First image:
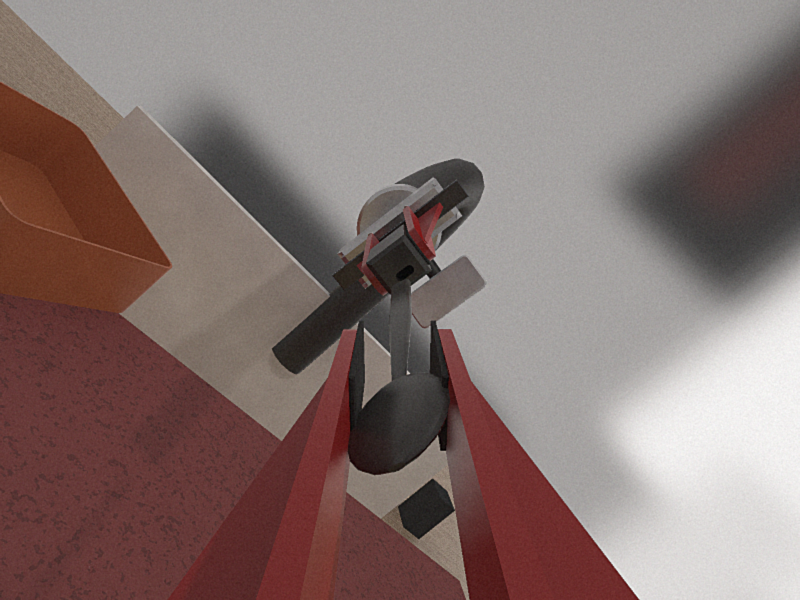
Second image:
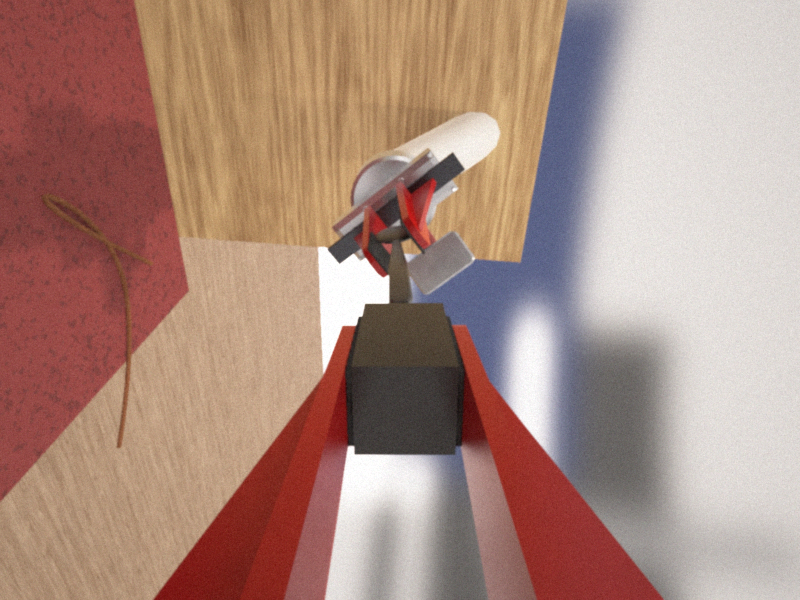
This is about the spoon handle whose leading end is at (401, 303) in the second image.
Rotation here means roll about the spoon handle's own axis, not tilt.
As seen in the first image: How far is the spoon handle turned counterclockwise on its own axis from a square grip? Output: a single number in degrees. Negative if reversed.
+27.9
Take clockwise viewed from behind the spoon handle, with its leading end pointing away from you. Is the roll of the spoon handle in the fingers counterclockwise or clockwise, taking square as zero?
counterclockwise
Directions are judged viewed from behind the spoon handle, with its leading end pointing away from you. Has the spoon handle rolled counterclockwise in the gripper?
yes
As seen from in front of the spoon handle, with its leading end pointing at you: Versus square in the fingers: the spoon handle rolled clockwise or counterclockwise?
clockwise
